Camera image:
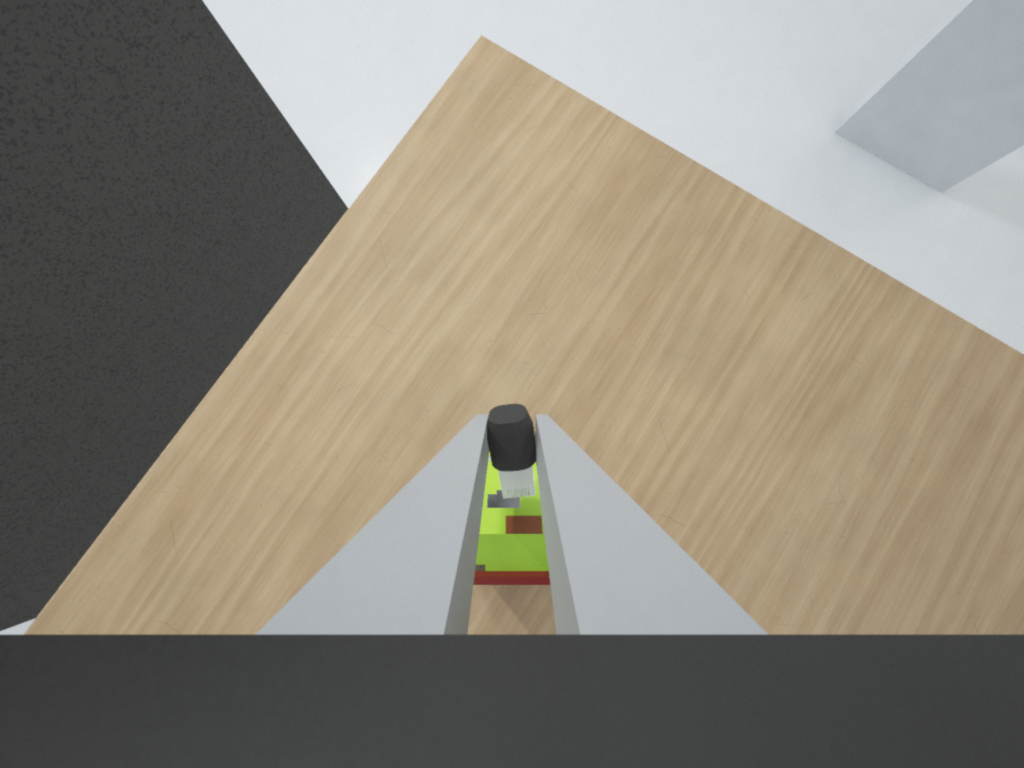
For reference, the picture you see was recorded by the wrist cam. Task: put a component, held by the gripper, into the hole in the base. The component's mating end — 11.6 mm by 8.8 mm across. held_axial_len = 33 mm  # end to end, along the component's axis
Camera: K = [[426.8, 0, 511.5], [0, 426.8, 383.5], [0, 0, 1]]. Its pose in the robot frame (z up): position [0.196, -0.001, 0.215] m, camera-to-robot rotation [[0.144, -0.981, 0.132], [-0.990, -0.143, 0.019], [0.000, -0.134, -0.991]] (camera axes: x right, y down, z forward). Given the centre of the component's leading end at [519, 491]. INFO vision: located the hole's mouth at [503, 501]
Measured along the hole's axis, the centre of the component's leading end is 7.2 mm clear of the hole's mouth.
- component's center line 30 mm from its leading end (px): [508, 422]
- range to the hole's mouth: 16.6 cm
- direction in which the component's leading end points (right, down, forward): [0.12, 0.87, 0.47]
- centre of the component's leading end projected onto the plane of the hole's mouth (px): [519, 505]

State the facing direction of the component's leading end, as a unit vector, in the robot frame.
[-0.78, -0.24, -0.58]

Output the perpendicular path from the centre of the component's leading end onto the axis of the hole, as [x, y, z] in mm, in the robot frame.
[0.5, 6.0, -1.9]

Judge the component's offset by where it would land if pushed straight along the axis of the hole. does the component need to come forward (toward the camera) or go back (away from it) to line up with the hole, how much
back, 2.4 mm

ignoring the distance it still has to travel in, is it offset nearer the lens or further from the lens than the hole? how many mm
nearer the lens, 2.4 mm

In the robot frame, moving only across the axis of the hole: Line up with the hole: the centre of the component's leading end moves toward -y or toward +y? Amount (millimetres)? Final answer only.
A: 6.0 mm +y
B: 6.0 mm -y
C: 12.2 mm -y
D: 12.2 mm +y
A

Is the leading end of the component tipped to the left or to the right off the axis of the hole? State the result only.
right

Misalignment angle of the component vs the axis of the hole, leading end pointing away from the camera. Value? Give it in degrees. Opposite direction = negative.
-1
